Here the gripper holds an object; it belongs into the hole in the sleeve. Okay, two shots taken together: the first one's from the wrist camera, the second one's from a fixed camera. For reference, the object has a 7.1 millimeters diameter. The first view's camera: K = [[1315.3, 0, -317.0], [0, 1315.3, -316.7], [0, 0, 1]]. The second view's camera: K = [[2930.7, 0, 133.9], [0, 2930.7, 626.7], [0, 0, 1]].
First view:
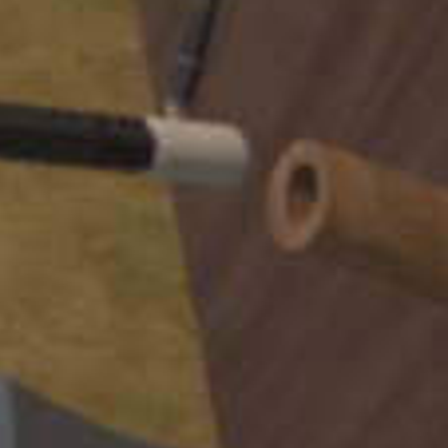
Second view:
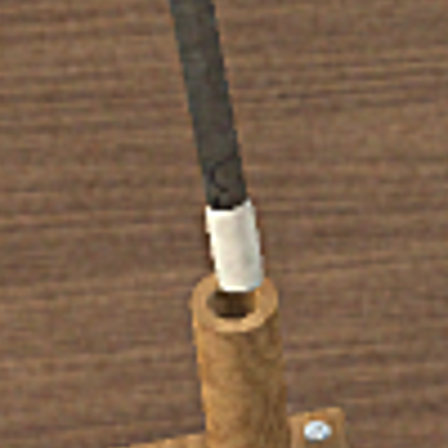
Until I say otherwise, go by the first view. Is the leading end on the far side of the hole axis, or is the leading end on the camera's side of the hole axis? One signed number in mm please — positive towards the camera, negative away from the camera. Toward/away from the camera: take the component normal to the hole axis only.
-4
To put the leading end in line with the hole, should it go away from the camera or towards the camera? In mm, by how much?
4 mm towards
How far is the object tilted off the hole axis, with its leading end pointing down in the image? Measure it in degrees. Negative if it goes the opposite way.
-11
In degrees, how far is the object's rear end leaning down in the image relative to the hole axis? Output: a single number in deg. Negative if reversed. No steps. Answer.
+11
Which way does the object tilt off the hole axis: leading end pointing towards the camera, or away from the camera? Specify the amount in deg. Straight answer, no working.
17 degrees away
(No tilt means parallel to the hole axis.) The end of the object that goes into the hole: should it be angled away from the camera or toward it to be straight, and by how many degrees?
Toward the camera, 17°
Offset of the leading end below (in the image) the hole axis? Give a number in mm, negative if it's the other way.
-2
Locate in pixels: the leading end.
(233, 156)
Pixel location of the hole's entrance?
(297, 193)
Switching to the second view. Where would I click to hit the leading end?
(242, 286)
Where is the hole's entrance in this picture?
(233, 300)
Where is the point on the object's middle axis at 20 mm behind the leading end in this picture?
(221, 168)
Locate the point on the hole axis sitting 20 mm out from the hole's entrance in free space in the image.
(223, 208)
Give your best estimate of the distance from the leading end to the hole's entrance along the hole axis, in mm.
7
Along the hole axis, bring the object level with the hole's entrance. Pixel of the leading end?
(246, 317)
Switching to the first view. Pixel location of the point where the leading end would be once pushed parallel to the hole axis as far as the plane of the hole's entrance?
(284, 174)
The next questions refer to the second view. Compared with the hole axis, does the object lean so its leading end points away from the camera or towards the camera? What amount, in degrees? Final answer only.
20 degrees towards
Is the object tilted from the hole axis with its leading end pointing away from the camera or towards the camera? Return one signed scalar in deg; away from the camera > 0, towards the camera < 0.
-20
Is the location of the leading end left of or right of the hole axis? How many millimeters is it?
2 mm right
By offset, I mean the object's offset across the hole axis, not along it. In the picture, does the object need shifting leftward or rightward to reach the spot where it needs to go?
It needs shifting leftward.
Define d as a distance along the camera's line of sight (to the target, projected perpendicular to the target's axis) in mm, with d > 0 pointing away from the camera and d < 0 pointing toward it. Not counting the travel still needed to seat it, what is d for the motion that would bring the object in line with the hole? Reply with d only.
4
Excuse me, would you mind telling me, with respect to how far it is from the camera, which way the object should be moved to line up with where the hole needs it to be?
Farther from the camera
